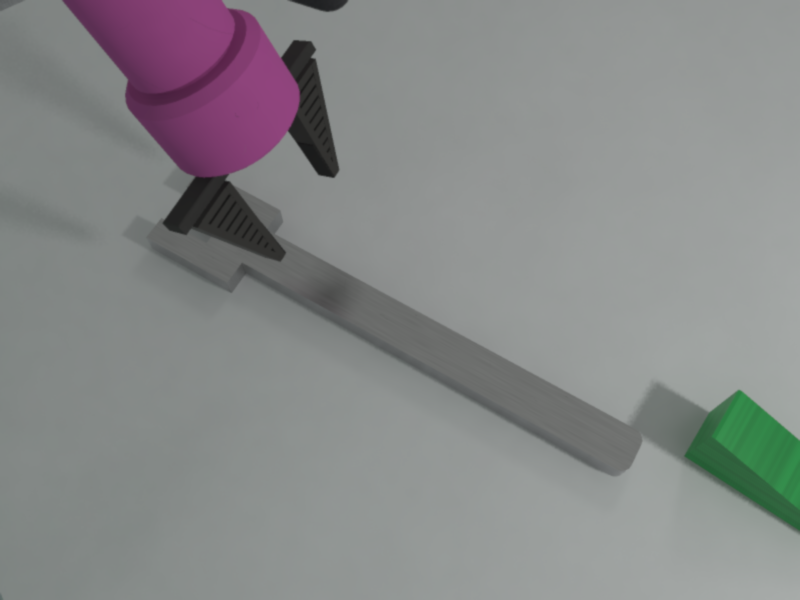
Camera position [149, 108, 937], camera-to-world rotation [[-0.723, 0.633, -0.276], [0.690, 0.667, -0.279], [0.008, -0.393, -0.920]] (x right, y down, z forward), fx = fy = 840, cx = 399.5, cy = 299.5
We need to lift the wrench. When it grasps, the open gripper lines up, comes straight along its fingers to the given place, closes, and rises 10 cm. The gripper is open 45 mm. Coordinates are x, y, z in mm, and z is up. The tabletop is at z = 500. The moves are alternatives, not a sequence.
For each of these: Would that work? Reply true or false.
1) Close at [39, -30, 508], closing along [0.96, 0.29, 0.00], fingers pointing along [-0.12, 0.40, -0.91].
true
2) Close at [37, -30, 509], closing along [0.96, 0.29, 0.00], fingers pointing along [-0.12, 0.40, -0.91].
true
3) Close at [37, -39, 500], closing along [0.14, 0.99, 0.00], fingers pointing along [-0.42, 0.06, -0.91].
false
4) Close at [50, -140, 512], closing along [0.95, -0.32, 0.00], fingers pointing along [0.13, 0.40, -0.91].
false
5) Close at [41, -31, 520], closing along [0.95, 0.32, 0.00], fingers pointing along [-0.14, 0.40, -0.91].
false
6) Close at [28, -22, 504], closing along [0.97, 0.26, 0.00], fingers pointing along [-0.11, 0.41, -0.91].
true
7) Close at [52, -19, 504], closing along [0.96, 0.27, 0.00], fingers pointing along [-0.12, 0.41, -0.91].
false
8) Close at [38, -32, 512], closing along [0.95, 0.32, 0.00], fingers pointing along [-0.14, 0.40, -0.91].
true
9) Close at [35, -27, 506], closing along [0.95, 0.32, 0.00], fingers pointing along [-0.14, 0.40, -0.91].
true
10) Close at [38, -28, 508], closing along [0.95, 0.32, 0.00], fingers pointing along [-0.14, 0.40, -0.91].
true
